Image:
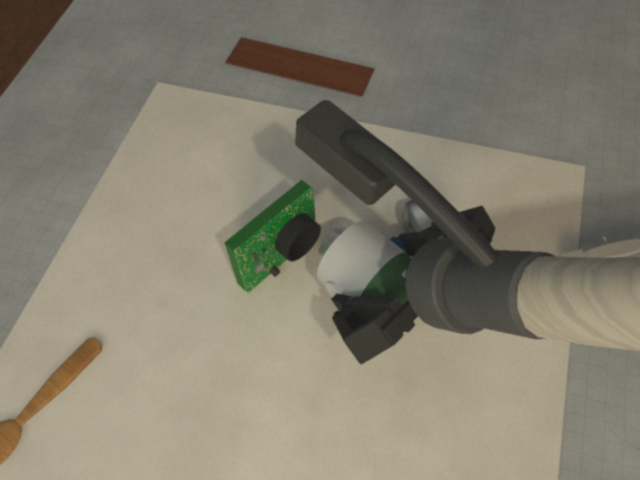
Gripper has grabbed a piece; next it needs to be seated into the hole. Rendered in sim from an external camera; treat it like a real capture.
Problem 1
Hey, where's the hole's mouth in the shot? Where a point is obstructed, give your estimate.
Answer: [304, 242]
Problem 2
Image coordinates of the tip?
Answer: [331, 241]
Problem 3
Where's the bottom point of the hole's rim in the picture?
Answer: [290, 259]
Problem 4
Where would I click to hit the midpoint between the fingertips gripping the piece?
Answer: [372, 274]
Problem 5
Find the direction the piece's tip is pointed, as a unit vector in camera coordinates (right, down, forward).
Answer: [-0.71, -0.59, 0.39]
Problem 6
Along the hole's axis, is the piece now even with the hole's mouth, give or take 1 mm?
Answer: No
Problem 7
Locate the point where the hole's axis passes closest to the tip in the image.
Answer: [317, 253]
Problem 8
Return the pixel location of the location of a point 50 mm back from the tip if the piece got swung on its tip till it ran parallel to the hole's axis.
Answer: [379, 281]
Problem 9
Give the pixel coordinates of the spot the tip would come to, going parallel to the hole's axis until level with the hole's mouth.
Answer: [318, 230]
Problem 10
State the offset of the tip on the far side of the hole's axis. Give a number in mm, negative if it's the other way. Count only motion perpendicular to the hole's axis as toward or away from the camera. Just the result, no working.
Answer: +6.9
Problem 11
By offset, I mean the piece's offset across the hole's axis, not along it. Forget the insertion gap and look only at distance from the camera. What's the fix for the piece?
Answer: Move it toward the camera.
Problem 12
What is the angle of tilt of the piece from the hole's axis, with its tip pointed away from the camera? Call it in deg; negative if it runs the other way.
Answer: 0
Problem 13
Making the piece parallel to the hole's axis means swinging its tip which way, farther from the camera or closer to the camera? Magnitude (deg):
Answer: 0°
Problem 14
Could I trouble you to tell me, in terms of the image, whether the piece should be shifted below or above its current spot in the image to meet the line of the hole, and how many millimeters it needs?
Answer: Below, 14.4 mm
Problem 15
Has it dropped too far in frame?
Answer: No
